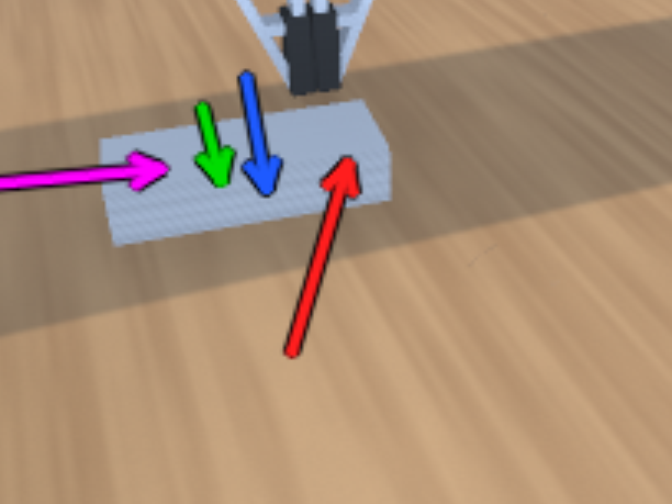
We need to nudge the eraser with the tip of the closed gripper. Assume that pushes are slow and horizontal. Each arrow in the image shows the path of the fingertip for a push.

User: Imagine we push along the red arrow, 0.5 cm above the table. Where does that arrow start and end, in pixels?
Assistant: From [291, 352] to [347, 163]

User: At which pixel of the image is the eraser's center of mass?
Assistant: [243, 169]

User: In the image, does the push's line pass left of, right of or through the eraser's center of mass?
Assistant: Right of it

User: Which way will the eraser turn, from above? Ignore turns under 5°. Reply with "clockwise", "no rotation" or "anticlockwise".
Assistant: anticlockwise
